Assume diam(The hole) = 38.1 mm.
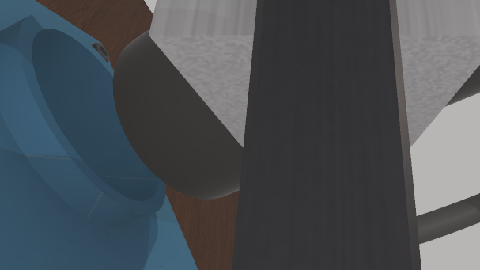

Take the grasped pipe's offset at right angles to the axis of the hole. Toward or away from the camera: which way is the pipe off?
Away from the camera

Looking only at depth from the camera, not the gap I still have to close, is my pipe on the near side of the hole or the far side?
It's on the far side.

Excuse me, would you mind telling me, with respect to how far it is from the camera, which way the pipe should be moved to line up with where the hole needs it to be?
Nearer the camera

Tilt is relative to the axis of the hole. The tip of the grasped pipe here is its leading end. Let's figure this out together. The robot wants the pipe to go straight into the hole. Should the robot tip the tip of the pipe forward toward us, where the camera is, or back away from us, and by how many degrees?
Forward toward us, 26 degrees.

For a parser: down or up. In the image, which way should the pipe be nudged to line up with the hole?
up

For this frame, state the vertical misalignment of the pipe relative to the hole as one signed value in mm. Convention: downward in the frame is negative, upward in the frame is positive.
-7.9 mm
